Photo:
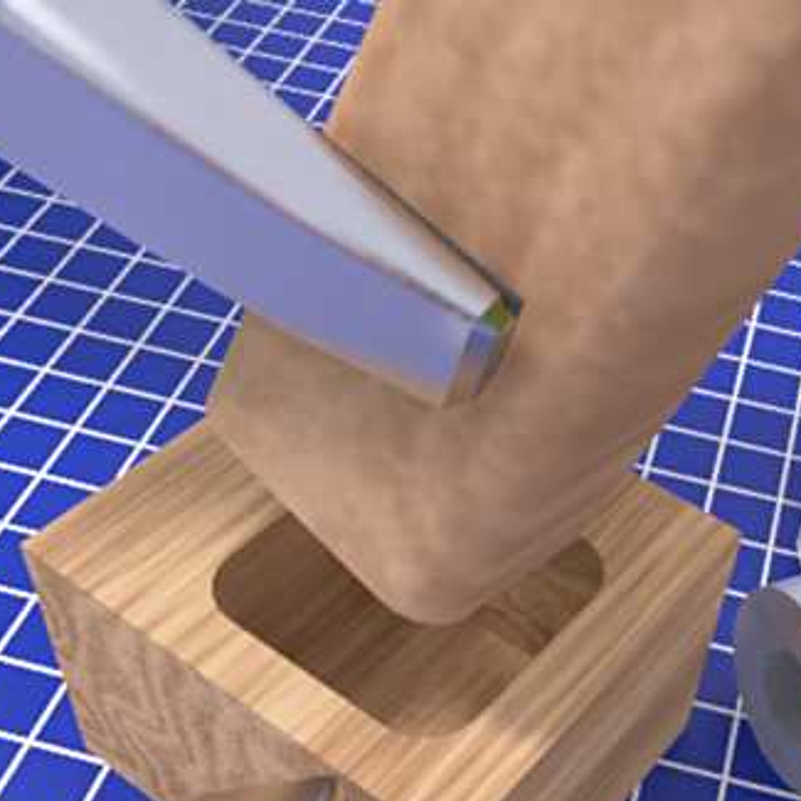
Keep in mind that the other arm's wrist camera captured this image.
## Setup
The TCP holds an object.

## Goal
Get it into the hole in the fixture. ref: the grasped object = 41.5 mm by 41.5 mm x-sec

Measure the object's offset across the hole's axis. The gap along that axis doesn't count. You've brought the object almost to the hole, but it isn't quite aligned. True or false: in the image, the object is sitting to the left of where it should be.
True
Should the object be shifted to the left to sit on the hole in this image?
No
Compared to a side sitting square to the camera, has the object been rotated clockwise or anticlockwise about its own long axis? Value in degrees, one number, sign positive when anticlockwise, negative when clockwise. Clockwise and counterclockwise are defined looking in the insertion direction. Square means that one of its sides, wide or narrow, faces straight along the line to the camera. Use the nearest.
-21
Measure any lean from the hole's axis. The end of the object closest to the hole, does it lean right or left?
It leans left.
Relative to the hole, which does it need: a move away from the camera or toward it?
toward
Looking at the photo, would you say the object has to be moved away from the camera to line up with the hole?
No
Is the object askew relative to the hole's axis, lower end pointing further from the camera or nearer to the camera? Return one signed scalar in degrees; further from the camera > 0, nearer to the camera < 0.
-1
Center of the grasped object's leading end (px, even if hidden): [405, 469]
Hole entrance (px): [412, 576]
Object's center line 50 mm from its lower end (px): [599, 147]
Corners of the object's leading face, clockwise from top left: [190, 409], [393, 331], [590, 521], [419, 639]
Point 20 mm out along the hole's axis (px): [413, 470]
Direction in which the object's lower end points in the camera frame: [-0.48, 0.60, 0.64]
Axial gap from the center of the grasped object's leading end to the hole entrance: 16.9 mm
